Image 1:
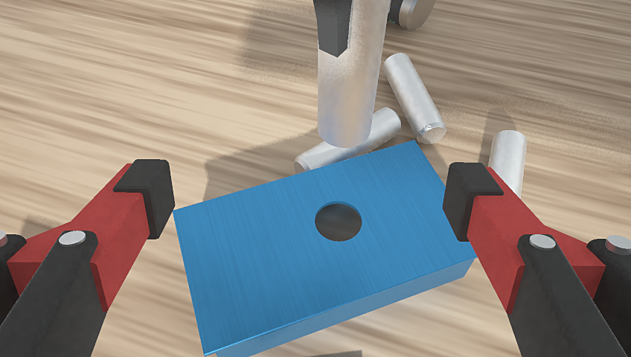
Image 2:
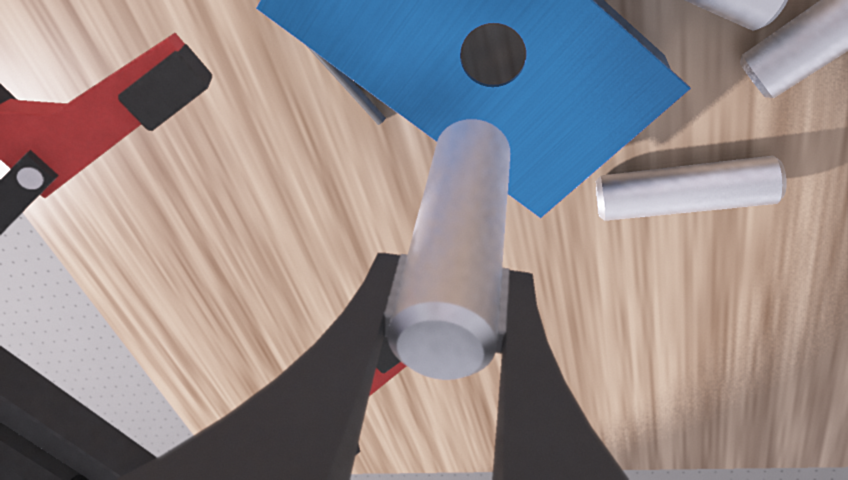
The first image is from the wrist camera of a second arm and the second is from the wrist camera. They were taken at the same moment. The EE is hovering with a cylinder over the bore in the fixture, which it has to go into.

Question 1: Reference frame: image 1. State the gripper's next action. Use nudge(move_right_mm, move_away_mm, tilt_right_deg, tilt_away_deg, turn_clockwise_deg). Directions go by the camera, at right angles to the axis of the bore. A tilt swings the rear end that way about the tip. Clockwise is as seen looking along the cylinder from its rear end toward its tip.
nudge(0.5, 1.3, 0, 0, 0)
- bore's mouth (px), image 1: [338, 220]
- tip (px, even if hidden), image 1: [343, 131]
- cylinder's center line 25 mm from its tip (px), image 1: [348, 76]
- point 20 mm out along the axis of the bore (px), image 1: [340, 195]
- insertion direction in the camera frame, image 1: [0.00, 0.60, 0.80]
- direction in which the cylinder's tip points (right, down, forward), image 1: [0.00, 0.60, 0.80]
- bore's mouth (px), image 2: [493, 56]
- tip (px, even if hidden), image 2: [473, 149]
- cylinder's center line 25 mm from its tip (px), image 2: [463, 206]
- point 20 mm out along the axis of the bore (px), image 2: [489, 81]
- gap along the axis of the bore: 61.4 mm
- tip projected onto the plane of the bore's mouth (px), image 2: [488, 56]
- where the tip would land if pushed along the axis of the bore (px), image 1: [336, 223]

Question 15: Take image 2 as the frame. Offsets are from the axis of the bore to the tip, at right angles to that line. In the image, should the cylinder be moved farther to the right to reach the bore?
Yes

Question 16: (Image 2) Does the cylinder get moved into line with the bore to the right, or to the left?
right
